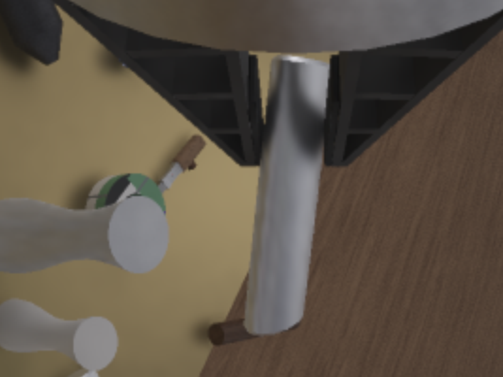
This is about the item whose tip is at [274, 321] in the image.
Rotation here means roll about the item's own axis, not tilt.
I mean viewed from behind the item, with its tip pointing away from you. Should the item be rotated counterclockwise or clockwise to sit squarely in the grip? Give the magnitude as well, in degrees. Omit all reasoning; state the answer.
counterclockwise, 23°
